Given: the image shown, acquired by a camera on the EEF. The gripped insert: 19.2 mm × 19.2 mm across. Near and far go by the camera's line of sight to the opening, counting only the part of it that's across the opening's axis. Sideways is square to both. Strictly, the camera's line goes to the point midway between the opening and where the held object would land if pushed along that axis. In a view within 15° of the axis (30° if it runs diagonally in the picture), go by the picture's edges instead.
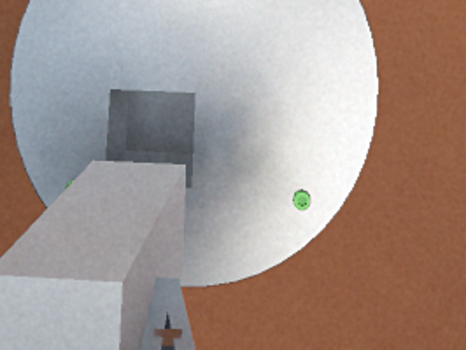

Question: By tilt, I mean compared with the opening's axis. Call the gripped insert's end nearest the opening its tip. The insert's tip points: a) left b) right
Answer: b
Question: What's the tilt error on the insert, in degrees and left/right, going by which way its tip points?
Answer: 2.6° right
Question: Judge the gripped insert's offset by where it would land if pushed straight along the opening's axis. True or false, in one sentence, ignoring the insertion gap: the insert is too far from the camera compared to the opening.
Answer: True, it is too far from the camera.
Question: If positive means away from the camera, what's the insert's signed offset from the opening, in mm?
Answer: +8.2 mm
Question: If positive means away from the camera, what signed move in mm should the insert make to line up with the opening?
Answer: -8.2 mm
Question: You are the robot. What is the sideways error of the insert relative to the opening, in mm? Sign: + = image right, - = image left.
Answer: +4.9 mm
